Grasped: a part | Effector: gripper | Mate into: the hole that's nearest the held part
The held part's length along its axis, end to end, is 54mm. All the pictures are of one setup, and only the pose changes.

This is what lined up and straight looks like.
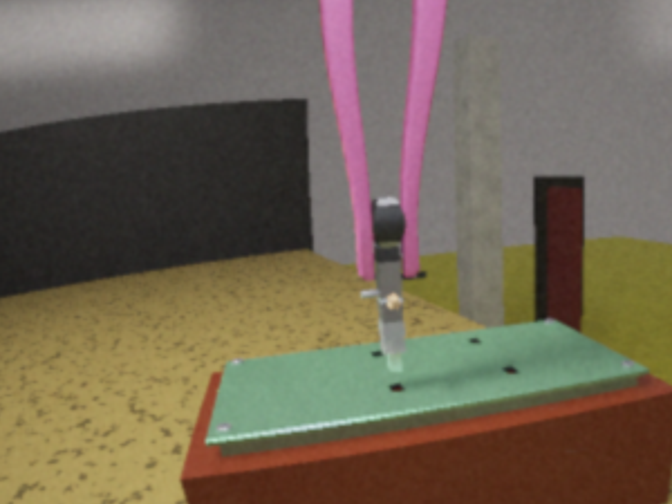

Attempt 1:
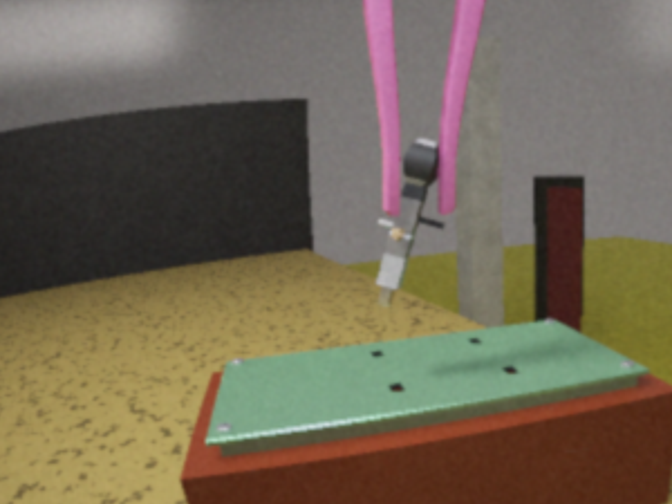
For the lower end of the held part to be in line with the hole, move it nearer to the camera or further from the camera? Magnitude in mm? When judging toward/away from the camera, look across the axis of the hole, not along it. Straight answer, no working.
Nearer, 7.4 mm

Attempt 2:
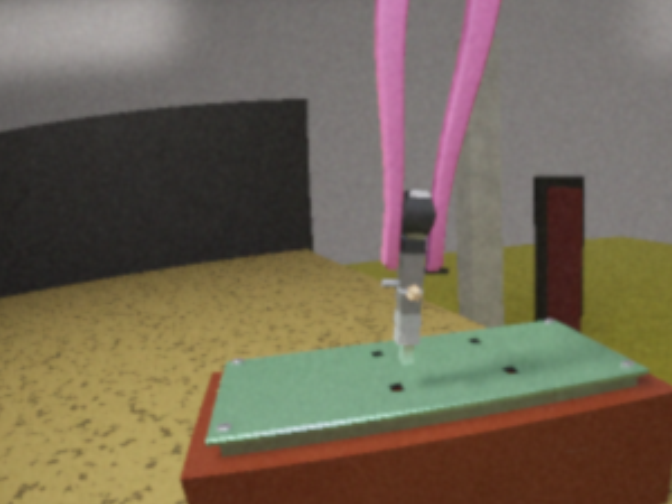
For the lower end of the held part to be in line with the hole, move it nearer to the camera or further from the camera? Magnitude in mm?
Nearer, 0.8 mm

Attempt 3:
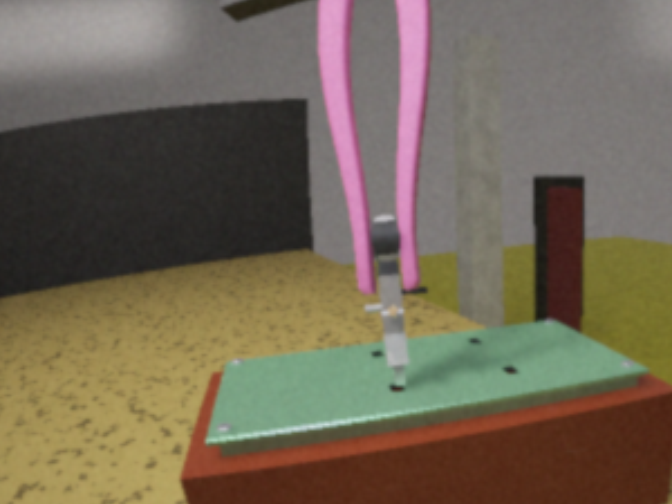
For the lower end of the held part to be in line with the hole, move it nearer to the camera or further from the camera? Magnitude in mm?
Nearer, 0.3 mm
